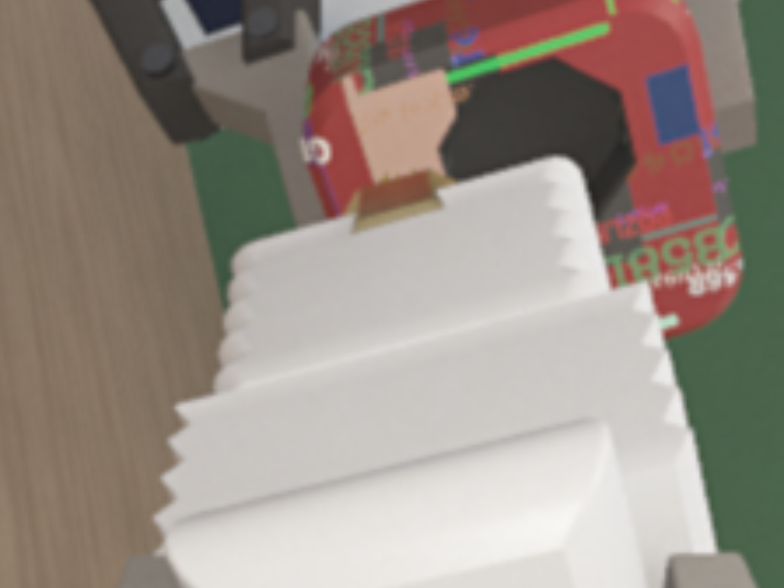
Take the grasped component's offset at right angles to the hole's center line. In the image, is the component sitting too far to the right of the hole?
No
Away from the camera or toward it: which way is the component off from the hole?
away
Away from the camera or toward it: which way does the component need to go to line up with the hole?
toward
